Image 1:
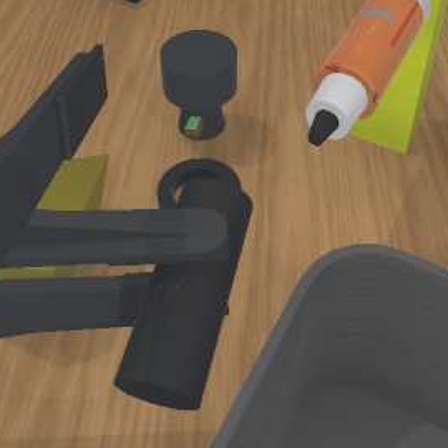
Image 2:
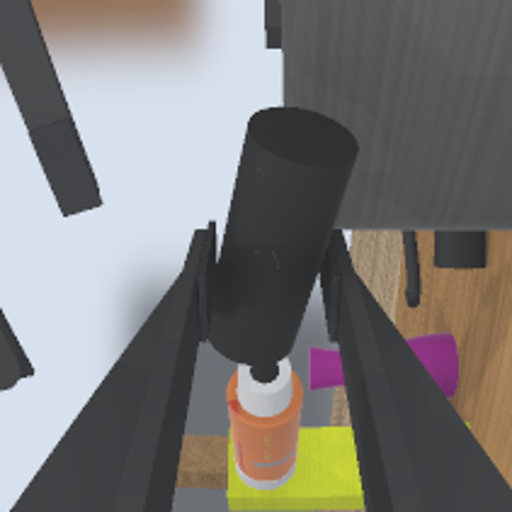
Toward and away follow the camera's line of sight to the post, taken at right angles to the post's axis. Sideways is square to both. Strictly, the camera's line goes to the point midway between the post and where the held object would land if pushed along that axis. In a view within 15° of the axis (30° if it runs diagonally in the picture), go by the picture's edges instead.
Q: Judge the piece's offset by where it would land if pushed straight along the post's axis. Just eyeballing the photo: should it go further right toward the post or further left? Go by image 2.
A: It should go further right.
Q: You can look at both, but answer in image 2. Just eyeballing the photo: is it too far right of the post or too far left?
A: It's too far left.
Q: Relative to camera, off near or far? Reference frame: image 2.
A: Near
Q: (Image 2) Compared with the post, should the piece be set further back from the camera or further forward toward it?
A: Further back
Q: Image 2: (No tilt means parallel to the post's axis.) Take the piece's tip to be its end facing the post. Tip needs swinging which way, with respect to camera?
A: Away from the camera.
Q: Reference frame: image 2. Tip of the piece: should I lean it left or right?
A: Right.
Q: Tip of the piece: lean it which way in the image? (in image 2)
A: Right
